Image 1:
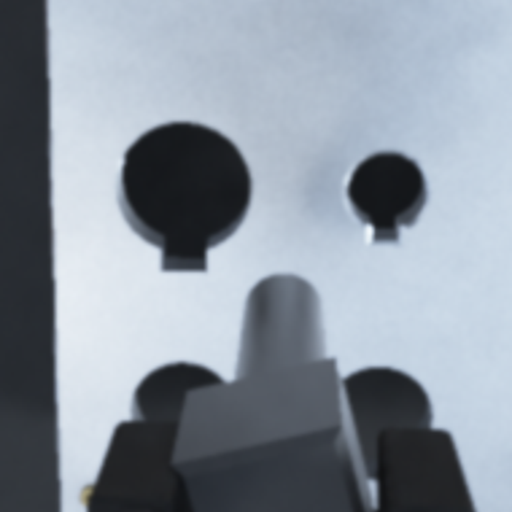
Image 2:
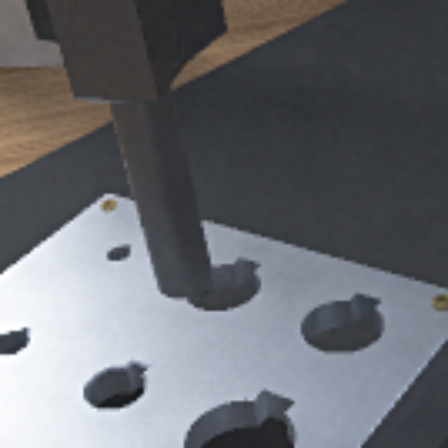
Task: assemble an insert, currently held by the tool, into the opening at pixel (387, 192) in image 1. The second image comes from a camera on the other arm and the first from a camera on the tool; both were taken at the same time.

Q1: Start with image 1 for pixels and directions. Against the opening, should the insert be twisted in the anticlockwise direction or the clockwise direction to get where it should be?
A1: clockwise

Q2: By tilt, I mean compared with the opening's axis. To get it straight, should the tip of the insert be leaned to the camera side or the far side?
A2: Lean it 2.9° to the camera side.

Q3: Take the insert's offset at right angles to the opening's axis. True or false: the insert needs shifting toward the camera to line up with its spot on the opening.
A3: True

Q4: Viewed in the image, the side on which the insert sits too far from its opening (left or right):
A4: Left

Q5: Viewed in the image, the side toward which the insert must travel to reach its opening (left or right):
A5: Right

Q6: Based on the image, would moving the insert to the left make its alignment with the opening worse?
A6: Yes
